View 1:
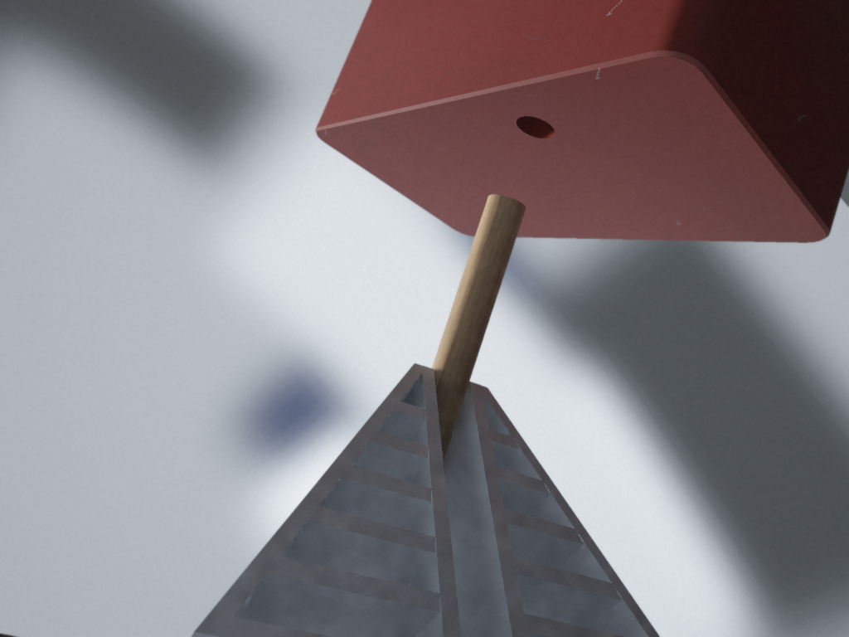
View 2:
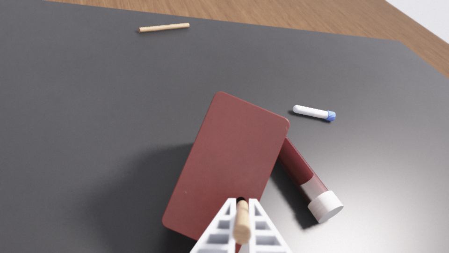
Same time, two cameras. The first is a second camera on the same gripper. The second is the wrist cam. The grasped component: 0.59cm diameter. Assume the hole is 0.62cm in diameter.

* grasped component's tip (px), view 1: x=507, y=202
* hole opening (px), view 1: x=535, y=127
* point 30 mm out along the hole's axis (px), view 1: x=466, y=309
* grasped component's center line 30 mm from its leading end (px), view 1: x=444, y=394
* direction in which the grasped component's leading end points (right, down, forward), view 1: [0.32, -0.95, 0.07]
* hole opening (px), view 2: x=240, y=202
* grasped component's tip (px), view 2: x=242, y=206
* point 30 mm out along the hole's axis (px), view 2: x=244, y=212
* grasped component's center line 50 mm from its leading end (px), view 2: x=242, y=221
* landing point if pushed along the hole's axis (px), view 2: x=240, y=202
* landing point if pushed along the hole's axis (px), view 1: x=535, y=127
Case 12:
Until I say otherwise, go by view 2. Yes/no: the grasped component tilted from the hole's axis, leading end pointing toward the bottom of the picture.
yes
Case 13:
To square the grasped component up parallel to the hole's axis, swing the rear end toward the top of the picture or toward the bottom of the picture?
down
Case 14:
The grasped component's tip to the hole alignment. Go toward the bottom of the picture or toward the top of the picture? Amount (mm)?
0.0 mm
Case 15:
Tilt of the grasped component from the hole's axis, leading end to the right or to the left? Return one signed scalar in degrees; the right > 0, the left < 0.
4
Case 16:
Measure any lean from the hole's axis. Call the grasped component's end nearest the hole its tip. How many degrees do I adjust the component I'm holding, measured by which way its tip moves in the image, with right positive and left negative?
-4°
